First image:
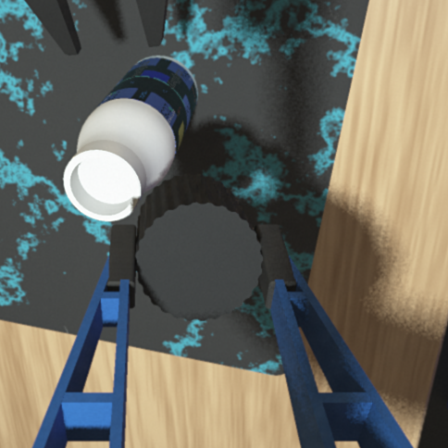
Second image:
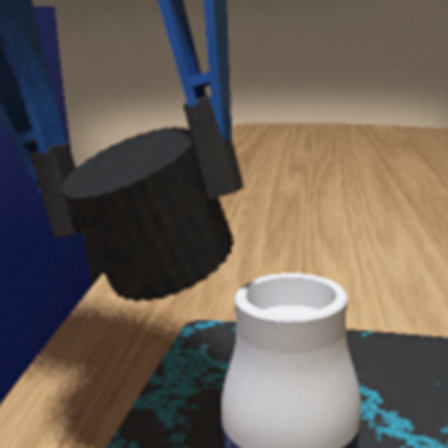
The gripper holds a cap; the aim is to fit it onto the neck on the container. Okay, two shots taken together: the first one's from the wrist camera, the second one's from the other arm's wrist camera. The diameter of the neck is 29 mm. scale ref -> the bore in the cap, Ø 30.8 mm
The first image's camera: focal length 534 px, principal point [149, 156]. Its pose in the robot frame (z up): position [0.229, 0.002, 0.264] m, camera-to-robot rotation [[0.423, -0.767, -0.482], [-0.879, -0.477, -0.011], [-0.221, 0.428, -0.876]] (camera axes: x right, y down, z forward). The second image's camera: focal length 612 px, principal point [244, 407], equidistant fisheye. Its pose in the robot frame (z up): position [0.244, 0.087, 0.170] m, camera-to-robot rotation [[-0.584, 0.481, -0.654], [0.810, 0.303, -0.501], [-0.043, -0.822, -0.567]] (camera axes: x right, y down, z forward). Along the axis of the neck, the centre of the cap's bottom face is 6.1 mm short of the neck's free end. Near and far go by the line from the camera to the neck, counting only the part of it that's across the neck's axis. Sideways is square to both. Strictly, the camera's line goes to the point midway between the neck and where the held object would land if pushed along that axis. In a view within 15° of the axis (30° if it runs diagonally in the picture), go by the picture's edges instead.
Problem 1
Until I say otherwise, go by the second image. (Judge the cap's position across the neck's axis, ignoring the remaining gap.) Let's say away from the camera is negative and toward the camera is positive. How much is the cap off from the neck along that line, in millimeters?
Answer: -14 mm

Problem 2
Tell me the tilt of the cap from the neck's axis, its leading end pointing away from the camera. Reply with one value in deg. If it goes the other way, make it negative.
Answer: 11

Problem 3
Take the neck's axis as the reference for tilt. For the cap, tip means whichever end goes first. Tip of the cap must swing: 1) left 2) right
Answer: 1

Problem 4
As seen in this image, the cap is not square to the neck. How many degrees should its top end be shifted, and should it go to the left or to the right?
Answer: 15 degrees, to the right
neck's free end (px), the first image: [101, 187]
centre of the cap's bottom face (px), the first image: [190, 224]
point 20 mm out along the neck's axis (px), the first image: [82, 216]
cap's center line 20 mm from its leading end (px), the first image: [195, 247]
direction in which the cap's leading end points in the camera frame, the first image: [0.00, -0.22, 0.98]
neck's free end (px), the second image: [291, 294]
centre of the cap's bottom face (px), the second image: [171, 260]
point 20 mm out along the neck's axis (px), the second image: [290, 220]
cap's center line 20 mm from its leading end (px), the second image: [143, 198]
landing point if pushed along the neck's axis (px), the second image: [173, 280]
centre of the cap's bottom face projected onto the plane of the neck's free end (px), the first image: [193, 215]

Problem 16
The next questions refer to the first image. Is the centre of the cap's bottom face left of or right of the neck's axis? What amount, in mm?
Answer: 34 mm right

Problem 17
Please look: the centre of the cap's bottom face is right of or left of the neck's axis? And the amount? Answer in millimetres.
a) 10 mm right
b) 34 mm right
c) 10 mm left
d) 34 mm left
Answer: b
